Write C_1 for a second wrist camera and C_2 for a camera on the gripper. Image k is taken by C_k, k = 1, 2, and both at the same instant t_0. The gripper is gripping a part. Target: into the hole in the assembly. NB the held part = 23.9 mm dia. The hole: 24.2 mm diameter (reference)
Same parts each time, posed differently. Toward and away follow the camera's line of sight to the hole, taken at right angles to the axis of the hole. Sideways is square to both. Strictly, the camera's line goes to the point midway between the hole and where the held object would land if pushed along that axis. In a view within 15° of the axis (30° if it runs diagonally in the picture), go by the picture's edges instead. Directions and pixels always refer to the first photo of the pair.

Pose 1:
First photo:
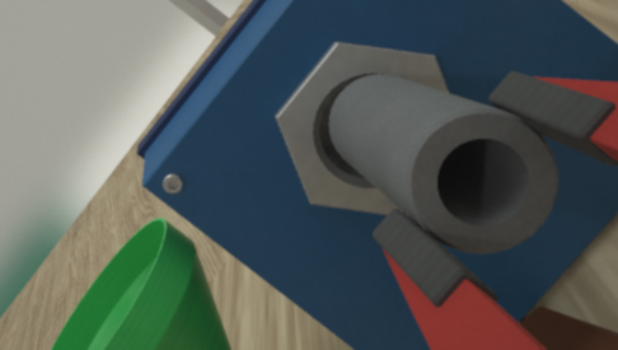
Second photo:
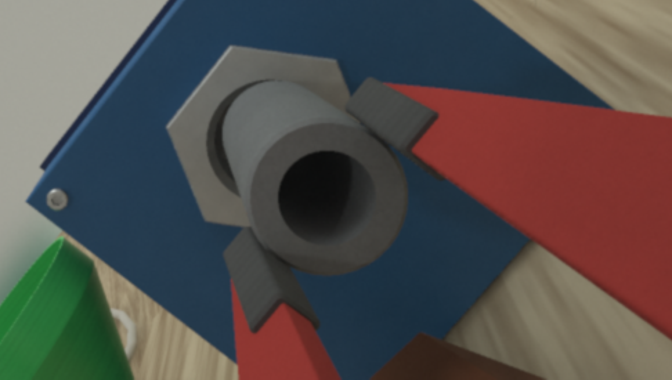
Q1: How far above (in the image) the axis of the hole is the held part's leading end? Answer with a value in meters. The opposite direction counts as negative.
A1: 0.0020

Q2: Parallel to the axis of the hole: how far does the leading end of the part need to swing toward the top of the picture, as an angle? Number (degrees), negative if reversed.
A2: 2

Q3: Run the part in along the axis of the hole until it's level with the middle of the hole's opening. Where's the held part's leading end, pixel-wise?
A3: [378, 123]

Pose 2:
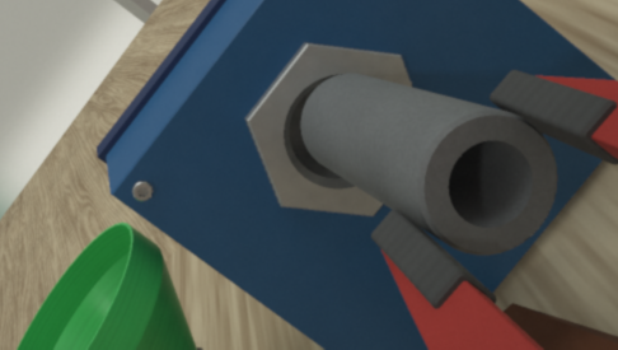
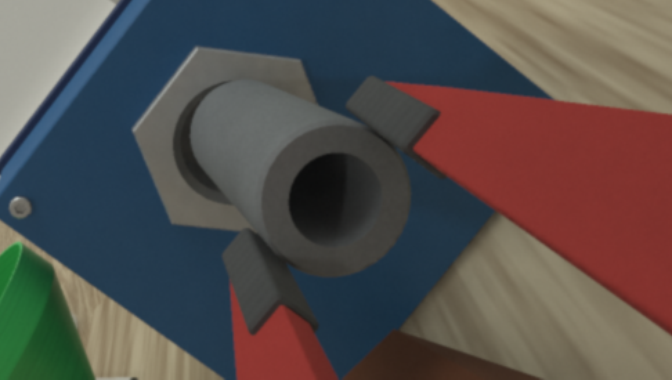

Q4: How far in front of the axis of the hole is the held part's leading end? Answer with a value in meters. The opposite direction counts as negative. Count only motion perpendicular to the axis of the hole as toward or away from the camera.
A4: -0.0001

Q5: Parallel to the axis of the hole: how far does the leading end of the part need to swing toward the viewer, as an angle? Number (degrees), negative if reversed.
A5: -1

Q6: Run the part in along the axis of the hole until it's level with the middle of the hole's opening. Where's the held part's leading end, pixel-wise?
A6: [348, 122]

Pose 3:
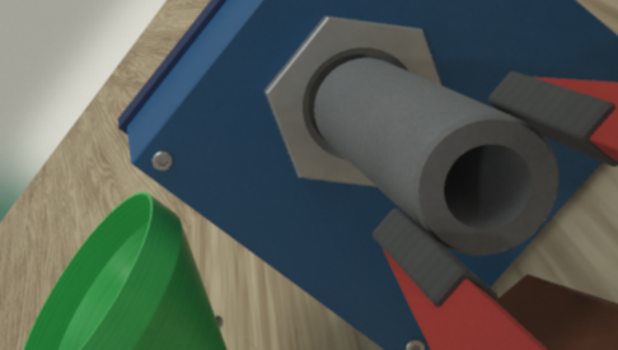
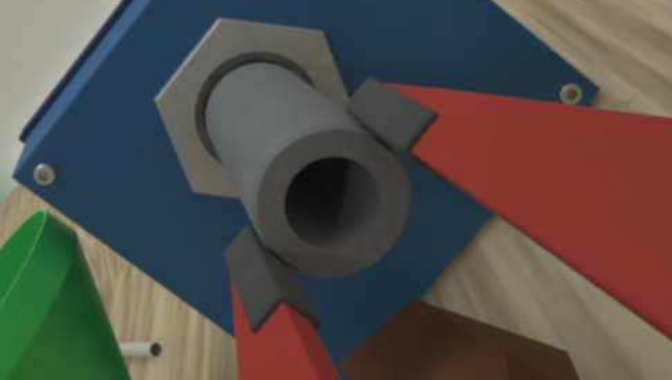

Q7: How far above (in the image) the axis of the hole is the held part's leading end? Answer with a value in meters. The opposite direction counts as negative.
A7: 0.0000

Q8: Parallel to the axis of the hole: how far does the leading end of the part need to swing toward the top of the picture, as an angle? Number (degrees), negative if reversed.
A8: 0

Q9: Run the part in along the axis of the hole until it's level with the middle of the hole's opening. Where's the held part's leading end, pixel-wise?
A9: [360, 104]
